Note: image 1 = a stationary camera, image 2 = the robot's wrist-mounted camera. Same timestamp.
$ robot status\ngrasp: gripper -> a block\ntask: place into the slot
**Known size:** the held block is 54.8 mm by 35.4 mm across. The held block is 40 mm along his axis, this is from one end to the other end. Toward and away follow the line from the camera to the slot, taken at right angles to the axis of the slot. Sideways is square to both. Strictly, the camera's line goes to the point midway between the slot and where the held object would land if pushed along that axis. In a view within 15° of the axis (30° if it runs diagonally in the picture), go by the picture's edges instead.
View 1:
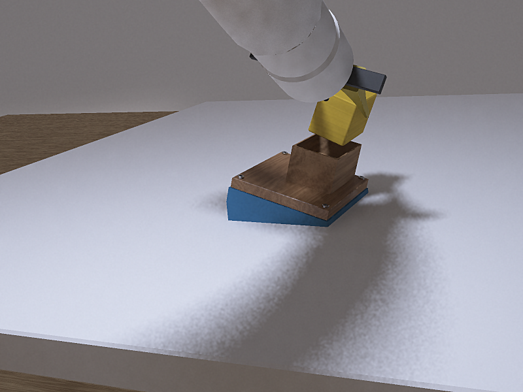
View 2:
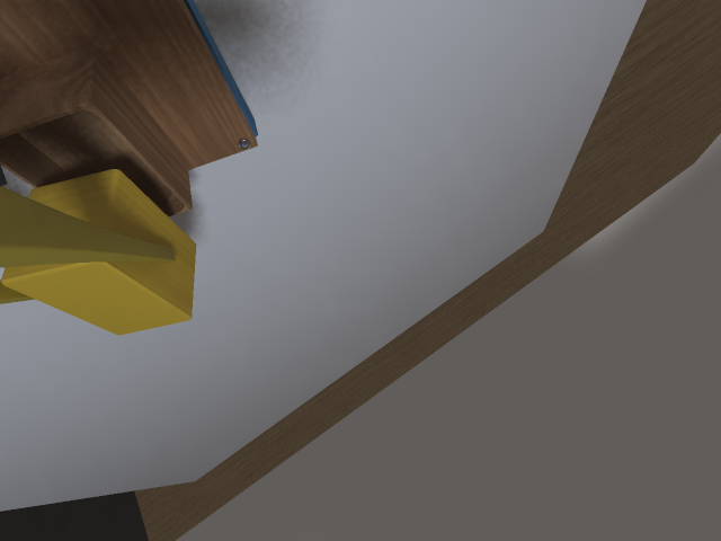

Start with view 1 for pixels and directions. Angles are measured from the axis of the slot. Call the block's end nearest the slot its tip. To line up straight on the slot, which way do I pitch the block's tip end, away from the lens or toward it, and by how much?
Toward the lens, 4.1°
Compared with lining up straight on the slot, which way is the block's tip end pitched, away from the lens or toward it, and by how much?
Away from the lens, 4.1°
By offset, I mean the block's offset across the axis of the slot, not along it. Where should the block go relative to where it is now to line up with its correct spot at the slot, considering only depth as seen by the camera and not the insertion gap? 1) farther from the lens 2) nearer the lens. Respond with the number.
2
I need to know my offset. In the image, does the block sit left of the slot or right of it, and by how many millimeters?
Right of it, 4.5 mm
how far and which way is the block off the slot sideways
4.5 mm right
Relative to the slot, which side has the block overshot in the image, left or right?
Right
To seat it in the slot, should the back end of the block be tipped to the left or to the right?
left
